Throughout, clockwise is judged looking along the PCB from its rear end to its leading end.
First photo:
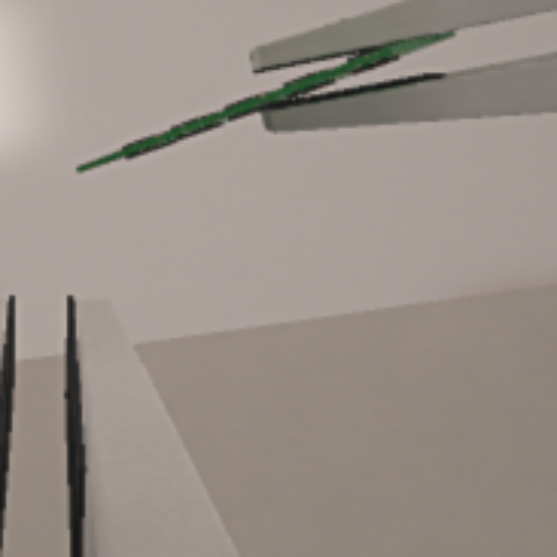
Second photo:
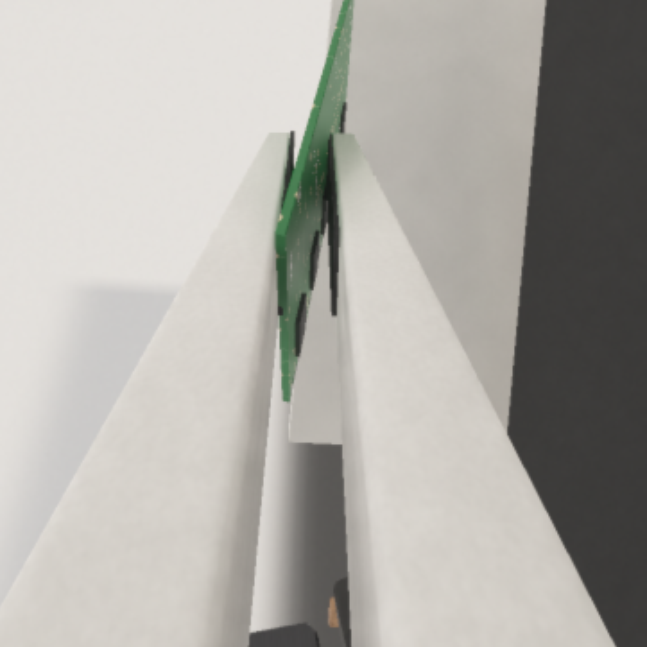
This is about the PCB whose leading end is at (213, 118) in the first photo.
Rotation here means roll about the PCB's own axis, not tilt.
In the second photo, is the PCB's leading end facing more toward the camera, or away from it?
Away
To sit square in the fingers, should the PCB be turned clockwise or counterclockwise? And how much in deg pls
Counterclockwise, 11 degrees
